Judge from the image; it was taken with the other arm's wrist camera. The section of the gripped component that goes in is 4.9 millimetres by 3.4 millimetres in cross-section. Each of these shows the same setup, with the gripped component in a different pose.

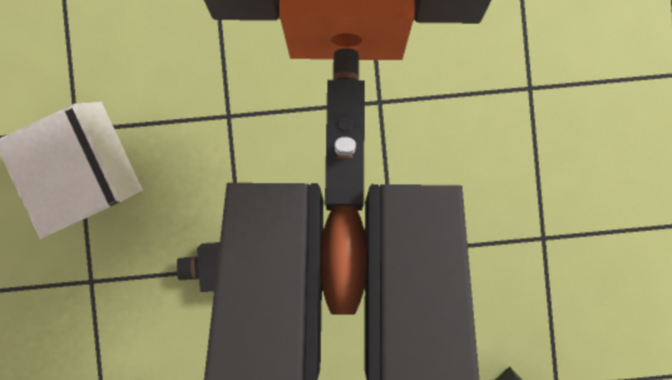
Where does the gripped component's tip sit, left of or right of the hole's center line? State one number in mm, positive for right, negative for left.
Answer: 0.0
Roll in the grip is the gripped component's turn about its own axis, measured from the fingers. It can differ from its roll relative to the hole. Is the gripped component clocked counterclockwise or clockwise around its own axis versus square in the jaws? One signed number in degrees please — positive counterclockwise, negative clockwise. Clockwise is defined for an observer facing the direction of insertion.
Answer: 0.0
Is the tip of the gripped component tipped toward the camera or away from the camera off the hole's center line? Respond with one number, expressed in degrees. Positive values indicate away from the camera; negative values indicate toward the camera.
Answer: 0.0
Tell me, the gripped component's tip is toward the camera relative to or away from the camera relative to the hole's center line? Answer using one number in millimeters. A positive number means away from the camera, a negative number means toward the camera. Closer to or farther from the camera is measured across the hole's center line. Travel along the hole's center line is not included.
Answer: 0.0
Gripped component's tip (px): [346, 53]
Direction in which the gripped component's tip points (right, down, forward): [0.01, -0.97, 0.25]

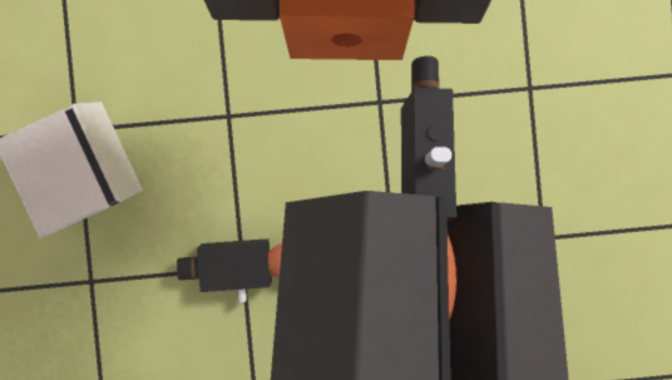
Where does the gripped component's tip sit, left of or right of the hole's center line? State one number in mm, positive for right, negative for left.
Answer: 10.1
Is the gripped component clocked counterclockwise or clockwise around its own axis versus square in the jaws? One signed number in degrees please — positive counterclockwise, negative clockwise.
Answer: 29.1
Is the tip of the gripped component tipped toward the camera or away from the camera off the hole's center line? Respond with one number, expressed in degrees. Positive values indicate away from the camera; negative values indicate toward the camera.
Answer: 2.0
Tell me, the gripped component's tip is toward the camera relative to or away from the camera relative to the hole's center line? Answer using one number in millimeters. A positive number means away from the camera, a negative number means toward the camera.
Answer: -2.3
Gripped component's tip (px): [424, 61]
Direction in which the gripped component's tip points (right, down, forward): [0.01, -0.96, 0.28]

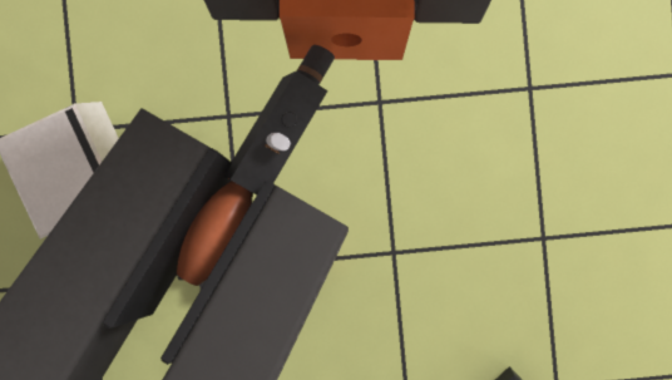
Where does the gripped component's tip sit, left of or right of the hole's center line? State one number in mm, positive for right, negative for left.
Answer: -3.0
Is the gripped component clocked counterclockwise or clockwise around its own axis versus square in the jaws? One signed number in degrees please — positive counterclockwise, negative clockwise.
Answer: -17.6
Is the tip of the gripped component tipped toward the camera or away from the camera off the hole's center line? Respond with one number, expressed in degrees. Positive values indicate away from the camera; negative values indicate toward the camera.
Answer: -2.4
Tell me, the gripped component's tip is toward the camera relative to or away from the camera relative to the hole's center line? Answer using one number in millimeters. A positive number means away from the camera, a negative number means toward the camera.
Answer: -1.3
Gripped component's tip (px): [323, 51]
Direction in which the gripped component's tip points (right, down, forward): [0.49, -0.85, 0.20]

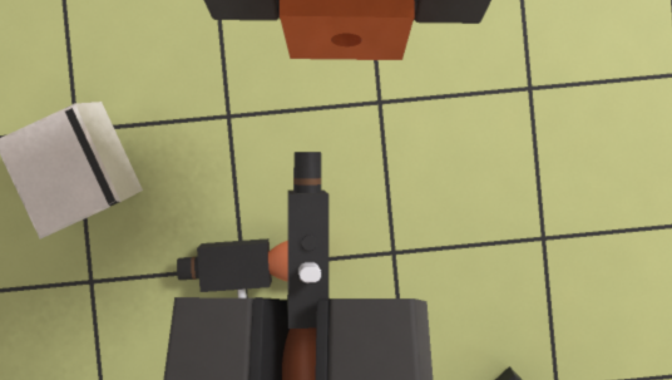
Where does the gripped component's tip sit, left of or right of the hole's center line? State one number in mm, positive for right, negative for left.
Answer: -4.7
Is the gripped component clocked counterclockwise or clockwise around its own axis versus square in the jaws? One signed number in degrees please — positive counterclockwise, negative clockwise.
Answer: -16.1
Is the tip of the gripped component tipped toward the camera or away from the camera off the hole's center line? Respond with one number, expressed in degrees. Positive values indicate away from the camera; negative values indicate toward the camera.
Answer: -9.4
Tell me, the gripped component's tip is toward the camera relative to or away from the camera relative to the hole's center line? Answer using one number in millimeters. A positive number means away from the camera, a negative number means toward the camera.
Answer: -2.5
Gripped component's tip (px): [307, 151]
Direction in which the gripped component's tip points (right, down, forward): [0.00, -1.00, 0.09]
